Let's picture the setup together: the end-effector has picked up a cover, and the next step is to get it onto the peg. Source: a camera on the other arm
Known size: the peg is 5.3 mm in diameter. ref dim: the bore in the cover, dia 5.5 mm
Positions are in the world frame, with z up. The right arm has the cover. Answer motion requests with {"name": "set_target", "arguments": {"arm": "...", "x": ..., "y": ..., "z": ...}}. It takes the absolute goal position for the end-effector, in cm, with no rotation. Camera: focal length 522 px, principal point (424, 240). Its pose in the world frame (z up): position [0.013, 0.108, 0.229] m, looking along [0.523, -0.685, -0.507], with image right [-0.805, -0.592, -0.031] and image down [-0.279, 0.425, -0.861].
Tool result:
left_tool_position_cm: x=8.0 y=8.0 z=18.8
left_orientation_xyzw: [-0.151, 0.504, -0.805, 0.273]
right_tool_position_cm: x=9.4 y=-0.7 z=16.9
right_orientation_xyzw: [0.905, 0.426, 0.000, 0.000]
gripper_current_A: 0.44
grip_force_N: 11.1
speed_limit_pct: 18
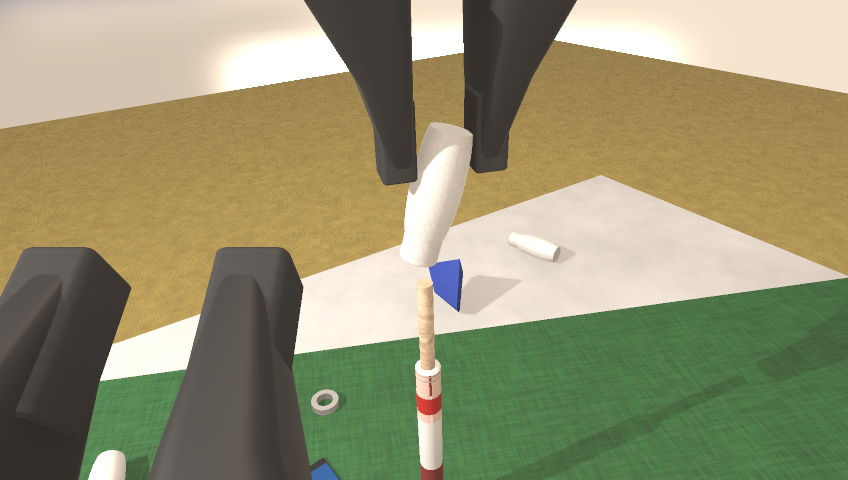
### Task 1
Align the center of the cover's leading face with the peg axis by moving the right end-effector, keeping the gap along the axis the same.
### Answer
{"name": "set_target", "arguments": {"arm": "right", "x": 9.5, "y": -1.1, "z": 16.9}}

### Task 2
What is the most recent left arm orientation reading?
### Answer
[-0.151, 0.504, -0.805, 0.273]

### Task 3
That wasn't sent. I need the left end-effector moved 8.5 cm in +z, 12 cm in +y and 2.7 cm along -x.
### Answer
{"name": "set_target", "arguments": {"arm": "left", "x": 5.3, "y": 20.0, "z": 27.3}}
